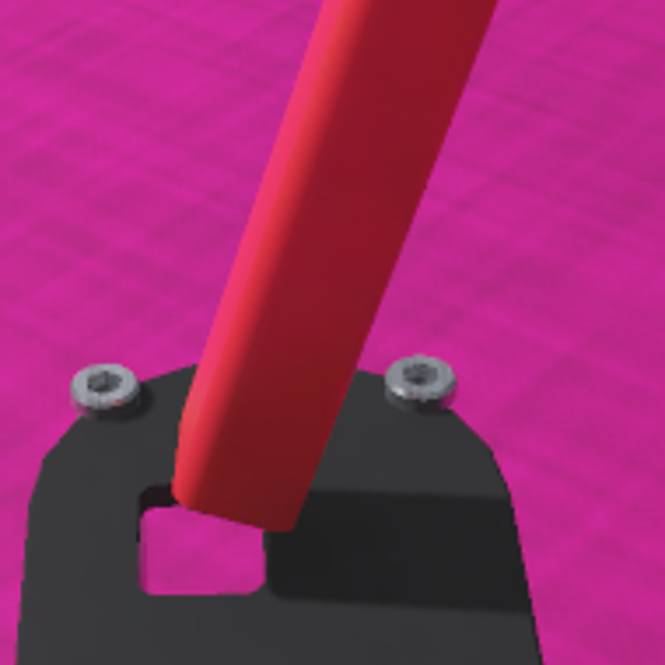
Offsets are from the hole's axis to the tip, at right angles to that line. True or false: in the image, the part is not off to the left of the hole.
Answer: True
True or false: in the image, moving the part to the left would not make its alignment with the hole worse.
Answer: True
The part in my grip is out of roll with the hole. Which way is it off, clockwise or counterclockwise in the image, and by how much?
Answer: Clockwise, by 4.5°.
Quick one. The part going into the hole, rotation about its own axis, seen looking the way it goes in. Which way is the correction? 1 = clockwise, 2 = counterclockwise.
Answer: 2
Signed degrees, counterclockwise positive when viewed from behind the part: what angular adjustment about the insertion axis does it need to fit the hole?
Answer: +4.5
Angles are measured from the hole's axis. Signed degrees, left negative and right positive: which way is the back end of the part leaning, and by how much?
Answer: +17.4°
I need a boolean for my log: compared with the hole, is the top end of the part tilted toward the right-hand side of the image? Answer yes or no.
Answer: yes
